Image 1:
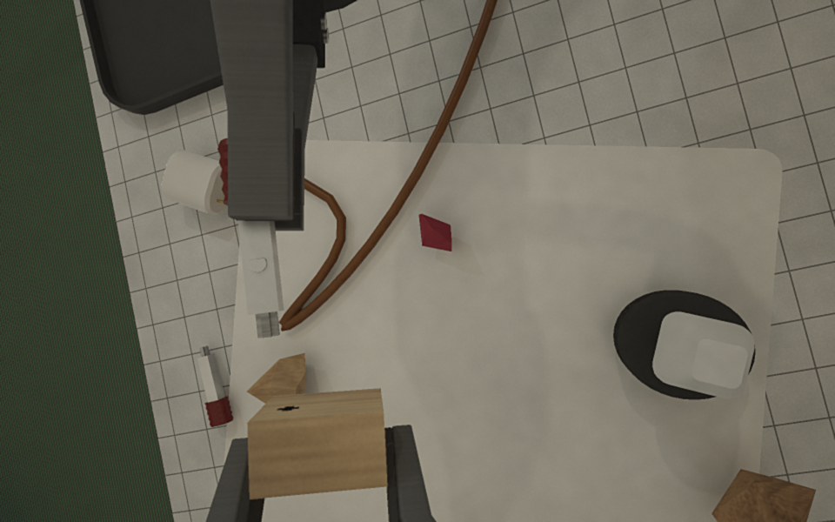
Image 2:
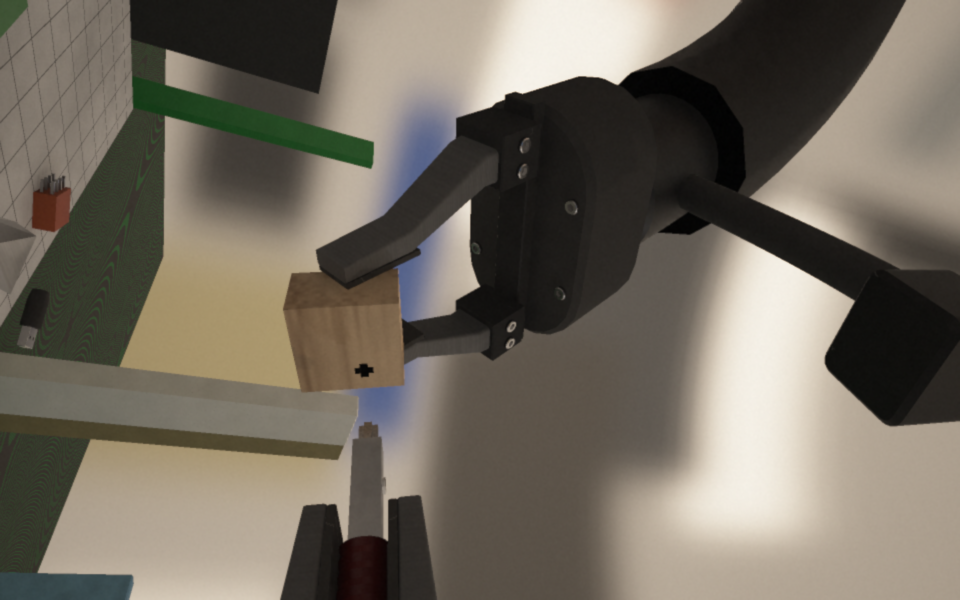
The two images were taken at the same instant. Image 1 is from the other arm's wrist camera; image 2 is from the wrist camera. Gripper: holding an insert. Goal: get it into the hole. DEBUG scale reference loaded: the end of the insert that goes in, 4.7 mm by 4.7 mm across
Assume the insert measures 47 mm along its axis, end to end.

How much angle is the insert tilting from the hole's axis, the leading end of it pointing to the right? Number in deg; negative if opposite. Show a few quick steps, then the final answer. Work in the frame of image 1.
Leading end at (269, 336)
20 mm back along its center line: (260, 251)
If it were straight, that would be at (266, 251)
The difference has a component of 6.0 px to the left
At about 4.43 px/mm, that's 6.0 / 4.43 = 1.4 mm
Its back end leans asin(1.4 / 20) = 4° that way, so its leading end points to the right
Answer: 4
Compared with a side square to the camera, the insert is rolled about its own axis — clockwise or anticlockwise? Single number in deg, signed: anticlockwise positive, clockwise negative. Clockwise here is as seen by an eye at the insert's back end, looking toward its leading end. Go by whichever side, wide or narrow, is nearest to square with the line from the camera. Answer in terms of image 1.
-11
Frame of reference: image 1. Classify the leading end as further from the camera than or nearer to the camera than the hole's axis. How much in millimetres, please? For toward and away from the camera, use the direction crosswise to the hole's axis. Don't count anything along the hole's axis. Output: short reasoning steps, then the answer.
Image 1: leading end at (269, 336), hole at (288, 408)
Image 2: leading end at (368, 427), hole at (364, 370)
Let g be the gap along the axis, d the offset away from image 1's camera, and s the offset to the right in image 1
s ≈ -3.8 mm
In image 1 it looks 16.6 mm out along the axis: 0.98 g + 0.2 d = 16.6
In image 2 it looks 1.9 mm across the axis (right is positive): -0.95 d - 0.3 s = 1.9
Solving: g = 17.1 mm, d = -0.8 mm
Answer: 0.8 mm nearer
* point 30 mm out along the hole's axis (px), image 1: (283, 281)
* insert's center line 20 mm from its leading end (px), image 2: (367, 499)
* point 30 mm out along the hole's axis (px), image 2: (359, 460)
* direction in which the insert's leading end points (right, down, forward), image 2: [-0.12, -0.65, 0.75]
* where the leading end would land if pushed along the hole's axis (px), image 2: (370, 379)
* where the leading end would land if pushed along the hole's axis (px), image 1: (271, 411)
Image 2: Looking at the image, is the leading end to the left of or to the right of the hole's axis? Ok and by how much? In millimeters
1.8 mm right
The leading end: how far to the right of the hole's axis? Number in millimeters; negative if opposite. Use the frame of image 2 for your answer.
1.8
